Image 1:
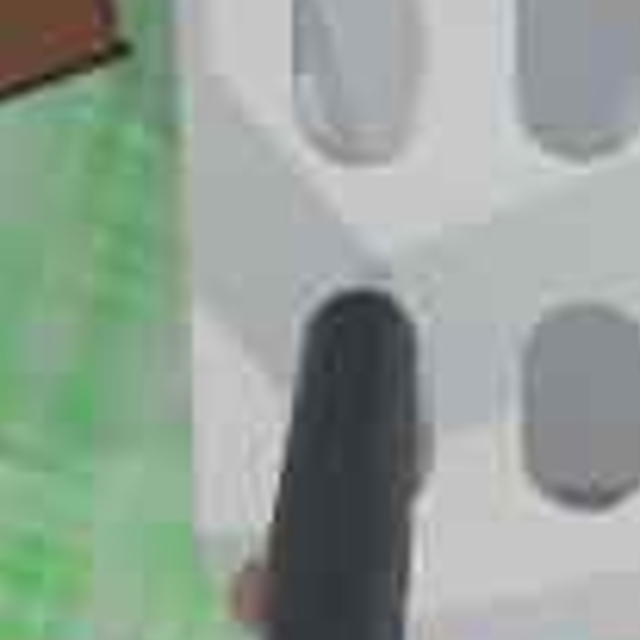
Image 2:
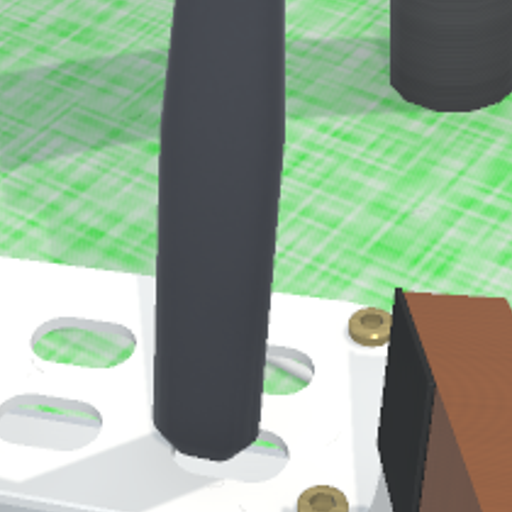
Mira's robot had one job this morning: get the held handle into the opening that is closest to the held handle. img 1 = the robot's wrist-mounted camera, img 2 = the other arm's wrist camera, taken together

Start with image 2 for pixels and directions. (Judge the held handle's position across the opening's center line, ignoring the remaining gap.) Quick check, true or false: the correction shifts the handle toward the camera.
True
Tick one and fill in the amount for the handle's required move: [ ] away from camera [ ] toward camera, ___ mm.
Toward camera, 0.8 mm
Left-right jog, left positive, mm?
-3.1 mm
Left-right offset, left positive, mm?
3.1 mm
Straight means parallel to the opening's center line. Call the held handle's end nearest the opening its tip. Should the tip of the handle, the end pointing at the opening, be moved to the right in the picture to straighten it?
Yes
